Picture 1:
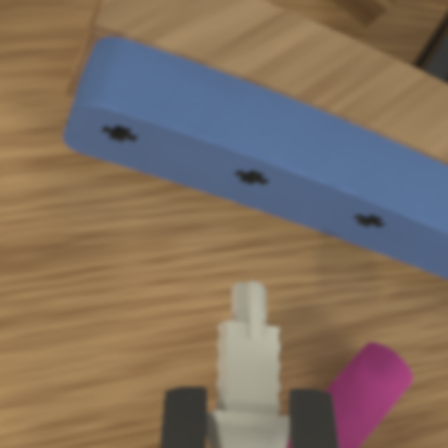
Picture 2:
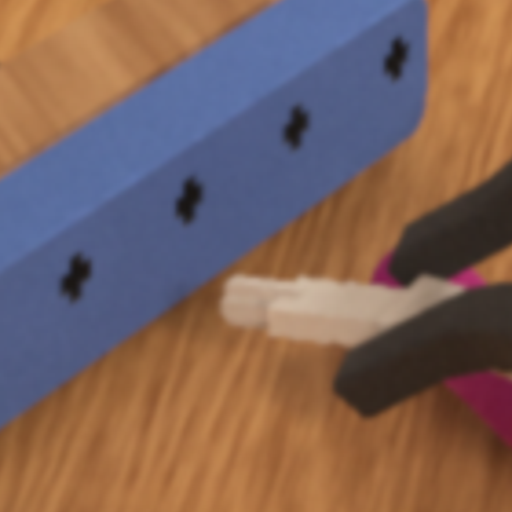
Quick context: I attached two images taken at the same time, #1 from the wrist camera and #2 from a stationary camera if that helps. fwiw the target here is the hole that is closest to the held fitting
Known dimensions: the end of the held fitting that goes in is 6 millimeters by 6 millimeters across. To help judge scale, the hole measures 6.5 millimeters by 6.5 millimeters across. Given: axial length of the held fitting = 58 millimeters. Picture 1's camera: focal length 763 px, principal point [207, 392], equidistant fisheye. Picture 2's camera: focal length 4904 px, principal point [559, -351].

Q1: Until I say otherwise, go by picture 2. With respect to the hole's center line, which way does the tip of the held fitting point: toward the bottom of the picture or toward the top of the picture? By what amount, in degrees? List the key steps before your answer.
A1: Tip at [229, 300]
20 mm back along its center line: [369, 316]
If it were straight, that would be at [358, 338]
The difference has a component of 24.3 px toward the top of the picture
At about 7.75 px/mm, that's 24.3 / 7.75 = 3.1 mm
Its back end leans asin(3.1 / 20) = 9° that way, so its tip points toward the bottom of the picture
So: 9° down
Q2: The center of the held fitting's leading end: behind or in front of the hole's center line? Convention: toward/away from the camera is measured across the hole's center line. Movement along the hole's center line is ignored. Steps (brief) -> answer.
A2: Picture 2: tip at [229, 300], hole at [75, 278]
Picture 1: tip at [249, 285], hole at [251, 177]
Let g be the gap along the axis, d the offset away from picture 2's camera, and s the offset downward in picture 2
s ≈ -3.0 mm
In picture 2 it looks 20.2 mm out along the axis: 0.86 g + 0.51 d = 20.2
In picture 1 it looks 3.6 mm across the axis (right is positive): 0.63 d - 0.77 s = 3.6
Solving: g = 22.3 mm, d = 2.0 mm
So: Behind
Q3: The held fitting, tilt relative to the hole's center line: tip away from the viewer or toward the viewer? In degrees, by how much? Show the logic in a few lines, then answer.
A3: If it were straight, the held fitting would be seen about 61° from end-on
It's seen about 66° from end-on
Its back end leans 66 - 61 = 5° away from the viewer, so its tip points toward the viewer
So: 5° toward
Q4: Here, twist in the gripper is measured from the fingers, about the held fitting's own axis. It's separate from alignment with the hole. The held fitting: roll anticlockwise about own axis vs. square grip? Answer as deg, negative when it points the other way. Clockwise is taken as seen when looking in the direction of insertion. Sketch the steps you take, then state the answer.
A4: Across its tip, its midline runs from [228, 281] to [230, 318]
Square in the fingers, that would run from [225, 285] to [233, 314]
So it's rolled about 23° clockwise
So: -23
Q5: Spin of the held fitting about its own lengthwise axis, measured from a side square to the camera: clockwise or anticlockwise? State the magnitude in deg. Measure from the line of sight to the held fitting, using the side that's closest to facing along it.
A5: Unclear from this view: probably between 11° anticlockwise and 48° anticlockwise. A closer look or another angle would help.
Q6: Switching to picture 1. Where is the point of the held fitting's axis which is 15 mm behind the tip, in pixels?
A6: [248, 363]
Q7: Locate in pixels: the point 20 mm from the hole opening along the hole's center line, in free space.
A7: [232, 271]
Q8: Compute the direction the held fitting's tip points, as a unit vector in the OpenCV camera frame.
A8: [0.02, -0.99, 0.17]
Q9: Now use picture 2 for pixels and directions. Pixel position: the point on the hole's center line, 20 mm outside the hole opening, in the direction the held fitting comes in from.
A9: [201, 315]
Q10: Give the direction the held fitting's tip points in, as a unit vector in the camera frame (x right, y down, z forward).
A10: [-0.94, -0.06, 0.35]
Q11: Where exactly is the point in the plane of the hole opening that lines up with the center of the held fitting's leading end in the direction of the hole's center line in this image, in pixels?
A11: [89, 258]
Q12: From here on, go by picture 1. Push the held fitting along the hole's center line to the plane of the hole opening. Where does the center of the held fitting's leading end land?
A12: [269, 180]
